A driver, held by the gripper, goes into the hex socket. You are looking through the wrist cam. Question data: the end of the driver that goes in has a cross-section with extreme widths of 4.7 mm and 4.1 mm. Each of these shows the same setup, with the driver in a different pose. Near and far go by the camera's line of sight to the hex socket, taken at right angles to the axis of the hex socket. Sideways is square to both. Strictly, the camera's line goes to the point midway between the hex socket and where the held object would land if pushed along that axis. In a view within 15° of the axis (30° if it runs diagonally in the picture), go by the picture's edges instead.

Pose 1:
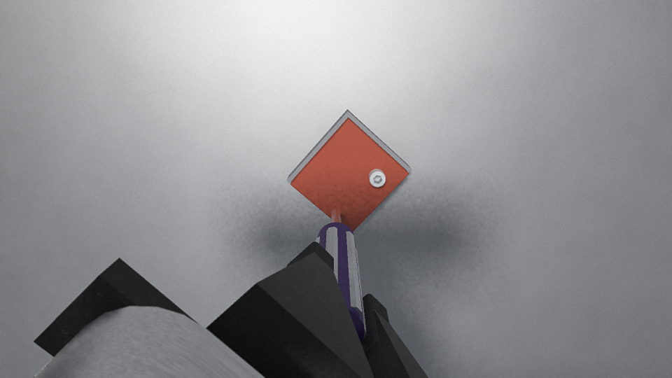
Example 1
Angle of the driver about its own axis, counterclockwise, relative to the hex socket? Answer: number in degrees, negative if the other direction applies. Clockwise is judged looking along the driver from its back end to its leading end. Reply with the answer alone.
-14.0

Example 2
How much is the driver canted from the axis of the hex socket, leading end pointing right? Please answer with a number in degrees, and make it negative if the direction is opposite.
0.0

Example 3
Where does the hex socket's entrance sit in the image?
(377, 179)

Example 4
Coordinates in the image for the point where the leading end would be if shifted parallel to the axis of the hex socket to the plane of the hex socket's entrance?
(336, 199)

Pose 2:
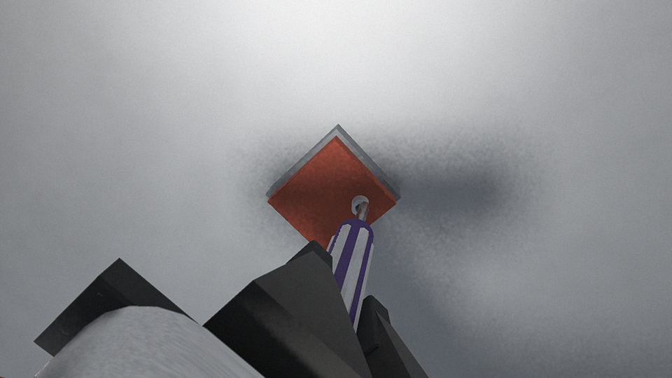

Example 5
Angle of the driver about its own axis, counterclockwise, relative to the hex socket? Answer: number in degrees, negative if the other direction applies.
0.0

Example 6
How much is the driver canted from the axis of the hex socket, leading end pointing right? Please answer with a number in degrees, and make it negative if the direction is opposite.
5.8

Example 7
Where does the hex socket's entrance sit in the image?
(360, 208)

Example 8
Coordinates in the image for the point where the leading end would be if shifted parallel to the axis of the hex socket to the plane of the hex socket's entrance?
(364, 205)

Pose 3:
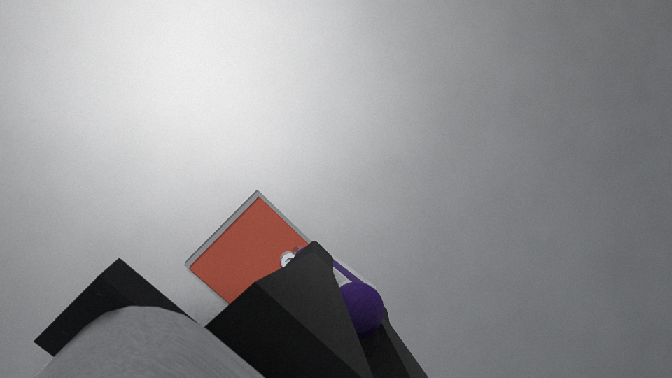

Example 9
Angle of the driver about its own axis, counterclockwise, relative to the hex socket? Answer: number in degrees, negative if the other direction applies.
0.0

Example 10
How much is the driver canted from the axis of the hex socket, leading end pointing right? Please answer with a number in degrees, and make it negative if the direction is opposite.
0.0

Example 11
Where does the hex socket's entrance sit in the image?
(289, 262)

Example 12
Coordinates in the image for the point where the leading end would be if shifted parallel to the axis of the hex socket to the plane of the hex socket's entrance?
(296, 249)

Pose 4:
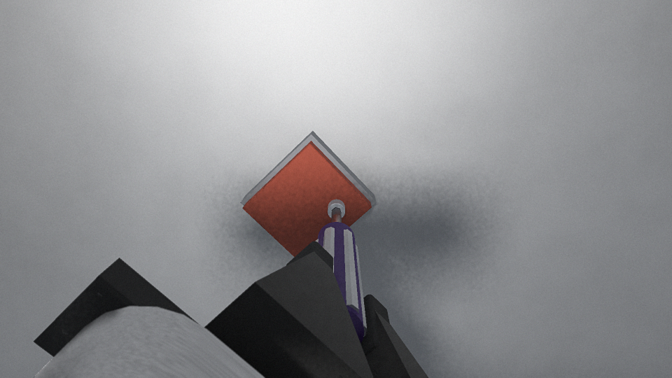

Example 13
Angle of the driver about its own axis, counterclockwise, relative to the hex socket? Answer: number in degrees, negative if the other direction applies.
0.0

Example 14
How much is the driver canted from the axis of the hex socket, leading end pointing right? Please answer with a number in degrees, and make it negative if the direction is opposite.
0.0

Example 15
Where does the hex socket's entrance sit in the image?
(336, 211)

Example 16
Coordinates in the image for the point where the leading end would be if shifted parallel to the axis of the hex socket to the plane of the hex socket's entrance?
(336, 211)

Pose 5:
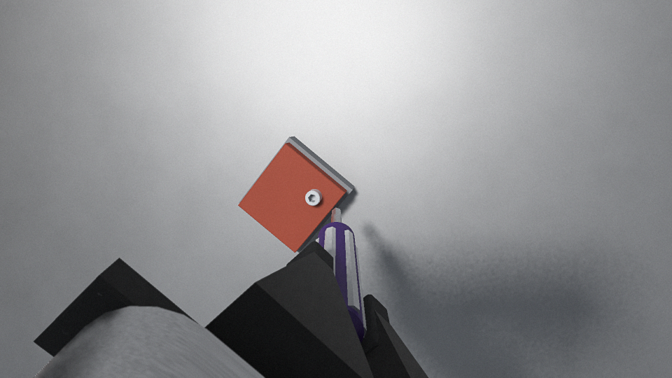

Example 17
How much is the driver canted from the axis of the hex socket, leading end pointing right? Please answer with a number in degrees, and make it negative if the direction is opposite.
-8.4

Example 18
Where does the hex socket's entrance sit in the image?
(312, 198)

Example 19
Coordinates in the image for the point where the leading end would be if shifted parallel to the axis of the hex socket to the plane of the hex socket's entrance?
(344, 200)

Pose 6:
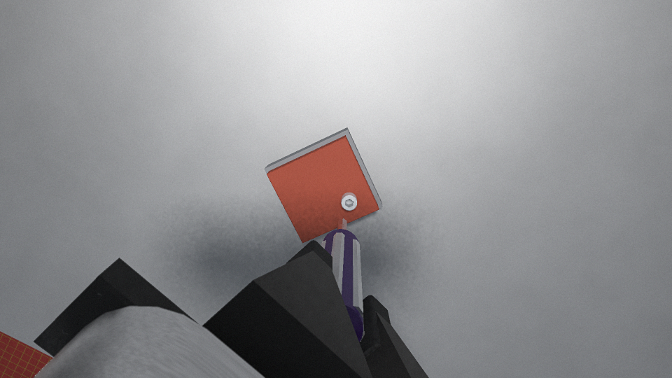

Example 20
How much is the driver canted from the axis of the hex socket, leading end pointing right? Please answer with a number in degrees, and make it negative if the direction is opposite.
1.0

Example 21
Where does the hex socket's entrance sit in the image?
(349, 203)

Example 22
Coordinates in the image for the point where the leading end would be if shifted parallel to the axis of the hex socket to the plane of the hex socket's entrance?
(342, 209)

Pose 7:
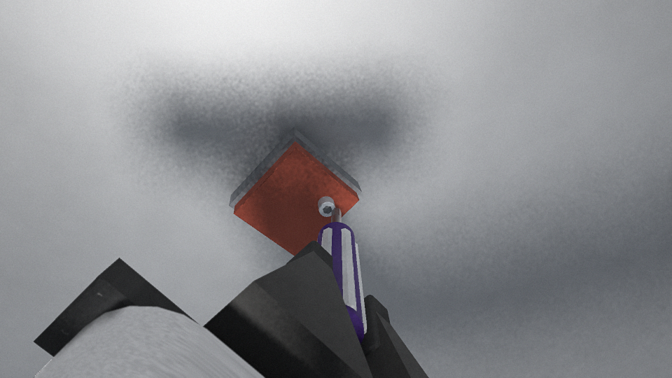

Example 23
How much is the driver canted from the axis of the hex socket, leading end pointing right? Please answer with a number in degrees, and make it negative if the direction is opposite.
5.5

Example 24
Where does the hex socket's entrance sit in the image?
(327, 209)

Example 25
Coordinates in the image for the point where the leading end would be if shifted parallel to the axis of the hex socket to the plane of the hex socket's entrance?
(334, 204)

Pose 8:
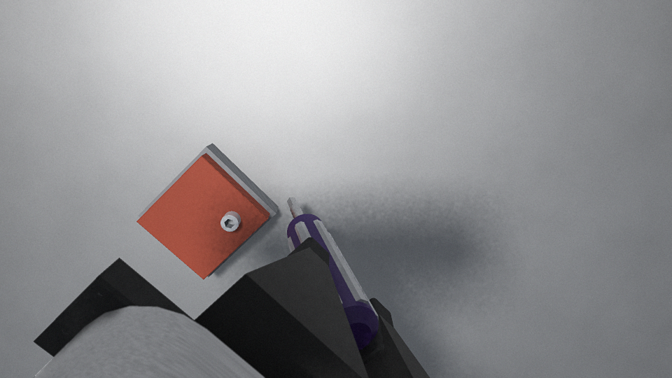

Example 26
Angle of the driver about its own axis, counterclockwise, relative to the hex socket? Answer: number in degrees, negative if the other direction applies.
10.6

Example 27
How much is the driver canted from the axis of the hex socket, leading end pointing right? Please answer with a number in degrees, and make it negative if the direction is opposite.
-14.2

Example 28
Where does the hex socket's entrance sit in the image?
(229, 223)

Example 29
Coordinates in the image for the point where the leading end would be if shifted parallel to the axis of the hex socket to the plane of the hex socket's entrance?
(292, 199)
